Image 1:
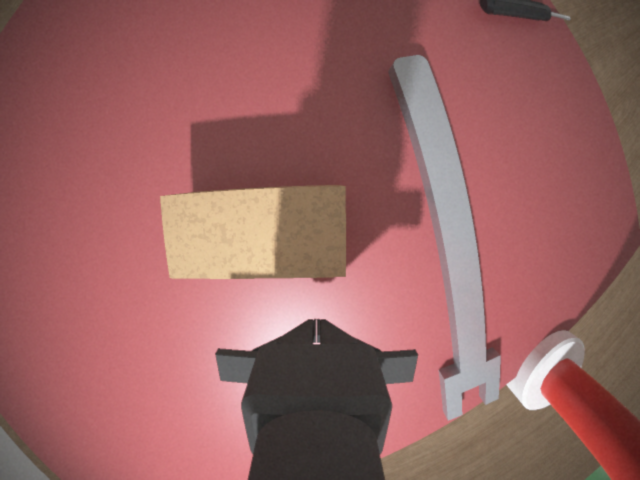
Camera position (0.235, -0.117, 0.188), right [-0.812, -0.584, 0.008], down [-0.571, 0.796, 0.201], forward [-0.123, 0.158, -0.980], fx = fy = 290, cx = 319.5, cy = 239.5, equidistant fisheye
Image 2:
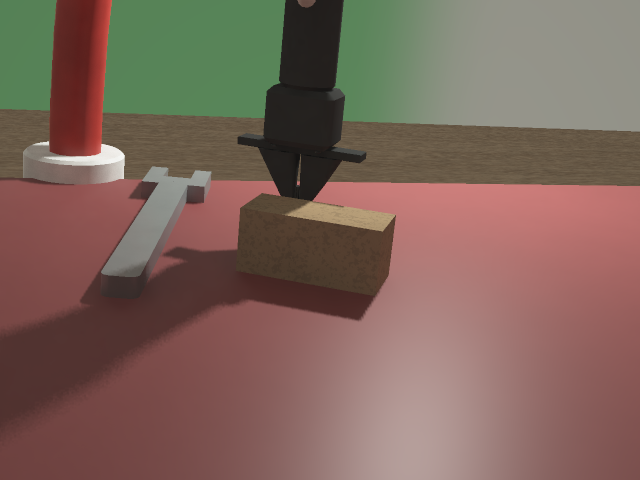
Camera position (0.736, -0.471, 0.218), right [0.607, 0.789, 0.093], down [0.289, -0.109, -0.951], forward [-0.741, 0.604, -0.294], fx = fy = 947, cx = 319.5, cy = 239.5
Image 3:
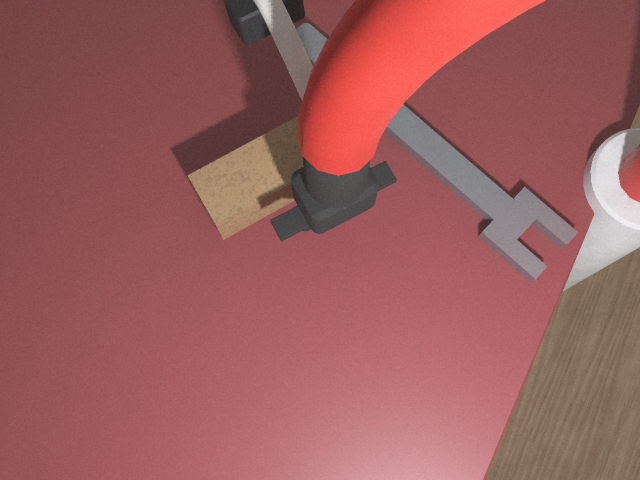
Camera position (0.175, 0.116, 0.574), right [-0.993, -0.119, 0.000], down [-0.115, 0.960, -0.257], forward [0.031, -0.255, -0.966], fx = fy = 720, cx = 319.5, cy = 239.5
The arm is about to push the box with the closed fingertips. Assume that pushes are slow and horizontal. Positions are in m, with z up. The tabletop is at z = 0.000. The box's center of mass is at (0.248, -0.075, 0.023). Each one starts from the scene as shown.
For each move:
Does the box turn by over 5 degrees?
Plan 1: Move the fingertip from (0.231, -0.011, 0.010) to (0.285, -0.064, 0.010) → Yes.
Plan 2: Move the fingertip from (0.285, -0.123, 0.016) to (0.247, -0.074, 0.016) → No.
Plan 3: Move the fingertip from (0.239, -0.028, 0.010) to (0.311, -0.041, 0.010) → Yes.
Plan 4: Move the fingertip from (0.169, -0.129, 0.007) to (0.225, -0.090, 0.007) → No.
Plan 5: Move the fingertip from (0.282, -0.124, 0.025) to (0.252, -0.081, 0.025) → No.
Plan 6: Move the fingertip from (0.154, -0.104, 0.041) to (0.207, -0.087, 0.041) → No.
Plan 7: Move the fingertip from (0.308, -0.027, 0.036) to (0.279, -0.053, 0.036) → No.
